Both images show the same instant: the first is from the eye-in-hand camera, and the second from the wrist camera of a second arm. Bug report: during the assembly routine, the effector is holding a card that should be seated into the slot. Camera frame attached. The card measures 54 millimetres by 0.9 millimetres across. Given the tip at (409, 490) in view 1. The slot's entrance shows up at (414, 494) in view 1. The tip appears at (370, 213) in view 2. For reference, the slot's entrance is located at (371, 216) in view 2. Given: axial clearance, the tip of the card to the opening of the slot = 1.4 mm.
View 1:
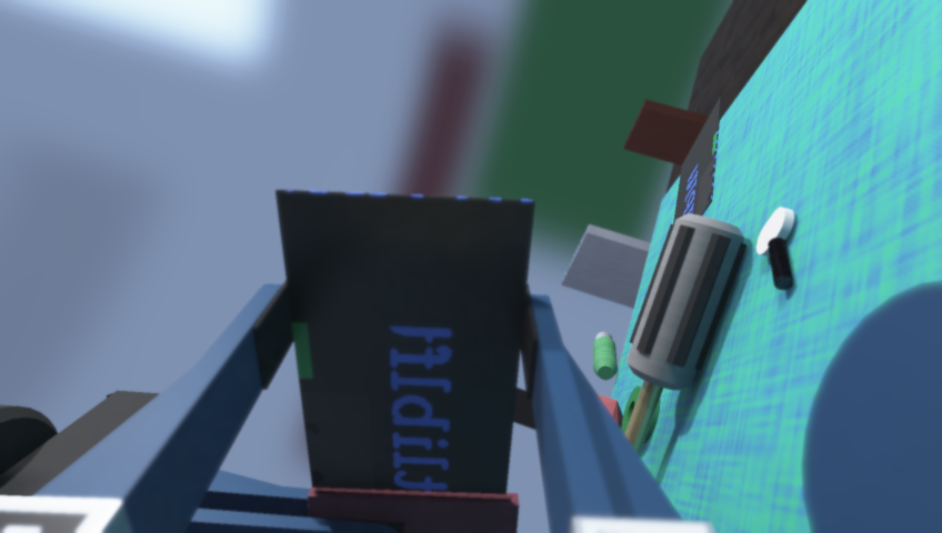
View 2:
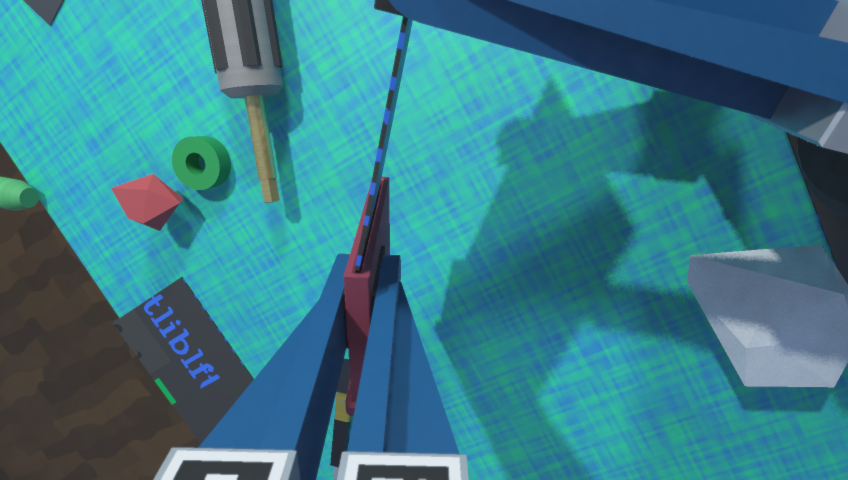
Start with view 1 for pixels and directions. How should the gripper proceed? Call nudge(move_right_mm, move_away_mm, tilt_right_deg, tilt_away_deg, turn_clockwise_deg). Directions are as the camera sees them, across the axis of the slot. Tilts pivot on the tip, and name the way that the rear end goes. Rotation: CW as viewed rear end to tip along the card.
nudge(1.4, 0.0, 2, 11, 0)

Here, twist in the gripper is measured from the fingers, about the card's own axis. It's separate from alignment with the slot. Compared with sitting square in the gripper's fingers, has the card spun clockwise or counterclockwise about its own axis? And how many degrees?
0 degrees

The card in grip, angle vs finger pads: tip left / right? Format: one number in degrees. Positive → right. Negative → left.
0

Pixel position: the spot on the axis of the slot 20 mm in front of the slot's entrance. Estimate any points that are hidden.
(416, 430)

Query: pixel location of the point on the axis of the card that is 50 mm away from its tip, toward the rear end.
(407, 339)

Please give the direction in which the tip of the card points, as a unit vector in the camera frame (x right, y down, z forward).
[-0.04, 0.90, 0.43]

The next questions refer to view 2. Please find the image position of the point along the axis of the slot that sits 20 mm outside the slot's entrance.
(369, 140)

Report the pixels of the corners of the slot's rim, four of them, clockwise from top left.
(378, 179), (382, 180), (361, 269), (354, 269)

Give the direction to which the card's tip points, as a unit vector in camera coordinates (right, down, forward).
[-0.22, 0.85, 0.47]

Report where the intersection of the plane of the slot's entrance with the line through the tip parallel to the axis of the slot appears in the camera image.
(371, 218)

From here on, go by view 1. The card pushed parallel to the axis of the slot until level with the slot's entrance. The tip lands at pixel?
(409, 494)
